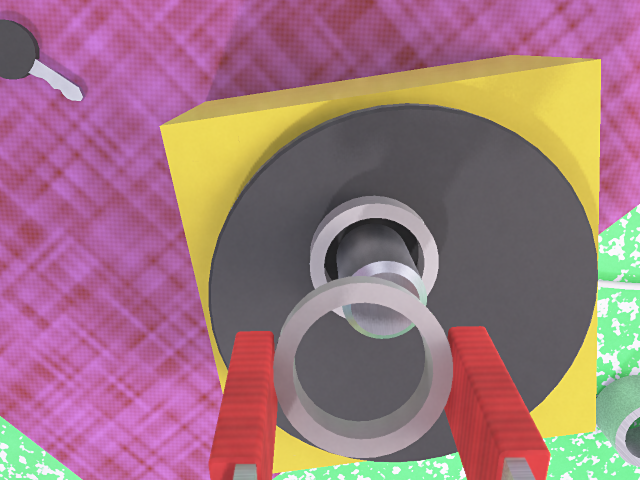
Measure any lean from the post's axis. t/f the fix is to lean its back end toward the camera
false
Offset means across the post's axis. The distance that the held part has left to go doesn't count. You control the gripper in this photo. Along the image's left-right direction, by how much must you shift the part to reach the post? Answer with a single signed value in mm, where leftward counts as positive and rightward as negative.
-8.0 mm
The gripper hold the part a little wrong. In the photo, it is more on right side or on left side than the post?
Left side
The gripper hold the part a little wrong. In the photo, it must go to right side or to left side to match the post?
Right side
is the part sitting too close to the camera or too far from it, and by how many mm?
too far from the camera, 3.6 mm
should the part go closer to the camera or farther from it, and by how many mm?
closer to the camera, 3.6 mm
